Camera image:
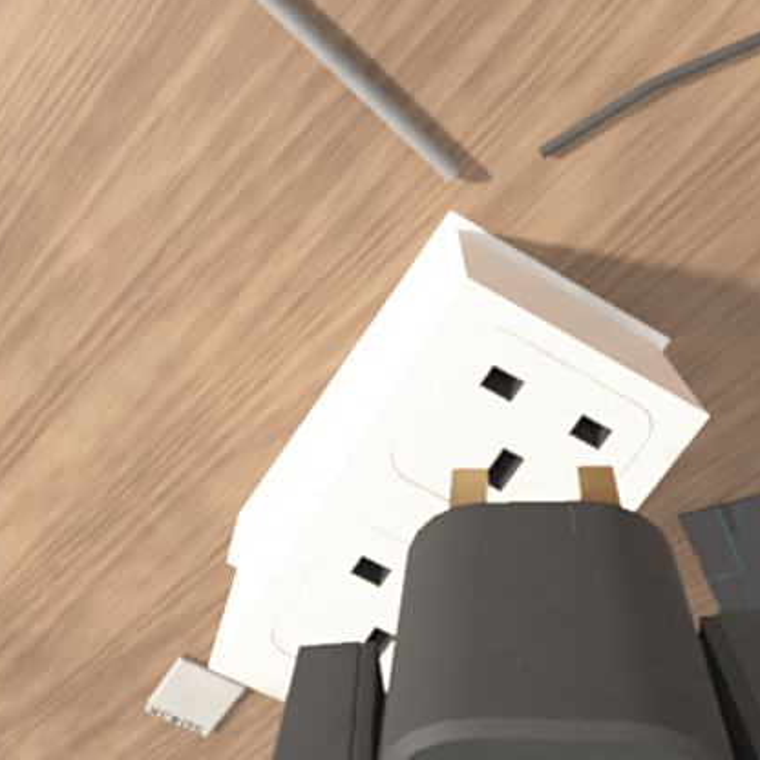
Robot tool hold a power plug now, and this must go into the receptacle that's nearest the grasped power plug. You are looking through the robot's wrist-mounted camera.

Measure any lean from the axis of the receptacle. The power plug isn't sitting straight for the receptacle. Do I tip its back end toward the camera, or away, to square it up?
Toward
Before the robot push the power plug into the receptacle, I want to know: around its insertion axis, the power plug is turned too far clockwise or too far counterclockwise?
Too far counterclockwise
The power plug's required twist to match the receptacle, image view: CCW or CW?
CW
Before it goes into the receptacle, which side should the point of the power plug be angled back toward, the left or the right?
It should be angled back toward the left.
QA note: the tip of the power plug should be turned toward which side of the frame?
Left
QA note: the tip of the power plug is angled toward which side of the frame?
Right
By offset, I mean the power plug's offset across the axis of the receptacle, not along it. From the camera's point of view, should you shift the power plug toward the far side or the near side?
The near side
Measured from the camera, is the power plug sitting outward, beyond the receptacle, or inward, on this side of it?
Outward
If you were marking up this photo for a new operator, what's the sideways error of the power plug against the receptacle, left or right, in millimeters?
Left, 1.2 mm
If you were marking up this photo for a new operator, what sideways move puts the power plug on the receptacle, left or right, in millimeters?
Right, 1.2 mm
